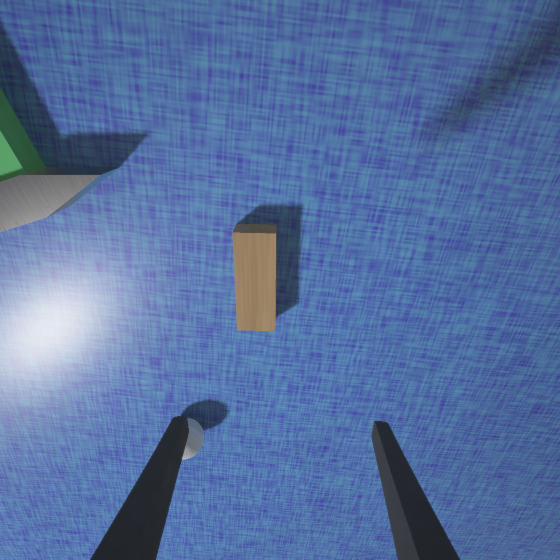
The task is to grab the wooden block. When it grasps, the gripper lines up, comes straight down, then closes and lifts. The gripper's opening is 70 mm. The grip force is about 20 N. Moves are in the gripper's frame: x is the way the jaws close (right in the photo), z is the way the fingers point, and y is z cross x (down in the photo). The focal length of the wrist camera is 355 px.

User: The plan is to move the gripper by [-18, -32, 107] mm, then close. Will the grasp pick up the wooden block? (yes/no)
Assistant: yes
